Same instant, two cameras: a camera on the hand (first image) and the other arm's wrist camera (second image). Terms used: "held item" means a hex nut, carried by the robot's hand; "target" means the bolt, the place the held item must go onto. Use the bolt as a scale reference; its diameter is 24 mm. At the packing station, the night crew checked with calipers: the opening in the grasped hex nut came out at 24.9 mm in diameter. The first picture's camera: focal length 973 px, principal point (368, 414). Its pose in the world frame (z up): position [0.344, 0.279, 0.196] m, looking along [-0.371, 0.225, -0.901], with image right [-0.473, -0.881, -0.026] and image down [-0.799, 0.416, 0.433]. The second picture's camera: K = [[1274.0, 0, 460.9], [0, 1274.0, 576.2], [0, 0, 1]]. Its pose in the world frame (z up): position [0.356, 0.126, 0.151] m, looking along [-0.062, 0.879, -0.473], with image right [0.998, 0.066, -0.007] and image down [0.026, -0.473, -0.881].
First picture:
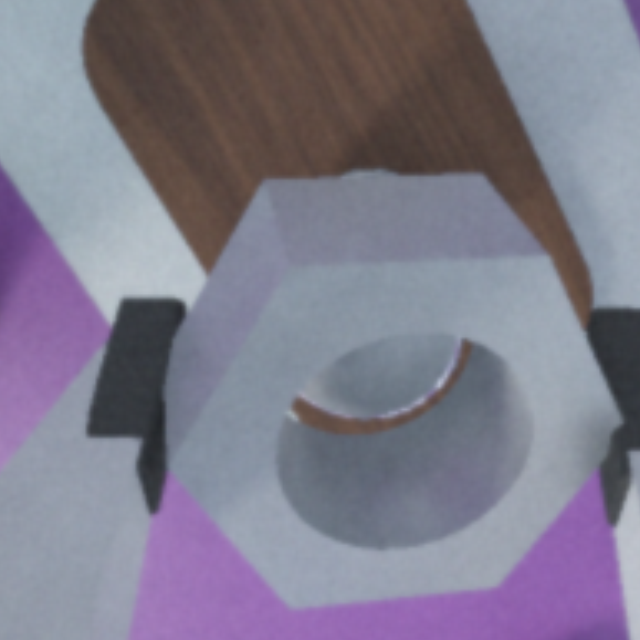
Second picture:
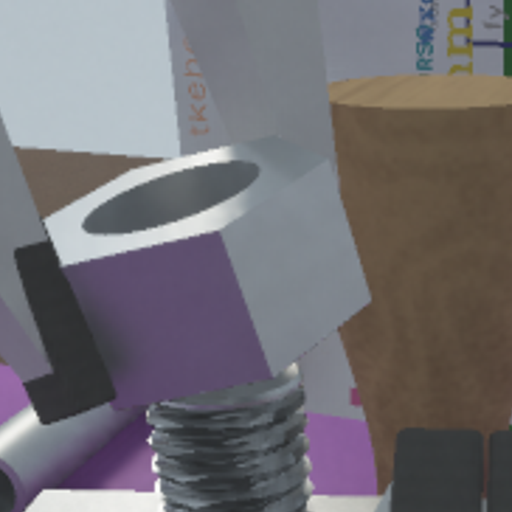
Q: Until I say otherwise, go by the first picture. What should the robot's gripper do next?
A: Swing the hex nut's rear end 13° to the left and 7° nearer to the camera, pivoting on its leading end. Move the hex nut 1 mm further from the camera. Then slide it straight on.
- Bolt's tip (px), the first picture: (364, 333)
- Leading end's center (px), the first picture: (366, 343)
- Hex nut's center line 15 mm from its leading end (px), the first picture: (395, 417)
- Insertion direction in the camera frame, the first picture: [0.03, -0.43, 0.90]
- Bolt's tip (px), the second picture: (223, 373)
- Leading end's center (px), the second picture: (223, 334)
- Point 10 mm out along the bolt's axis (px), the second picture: (216, 306)
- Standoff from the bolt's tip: 6 mm
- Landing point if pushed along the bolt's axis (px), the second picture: (227, 375)
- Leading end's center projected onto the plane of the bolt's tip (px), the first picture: (368, 323)
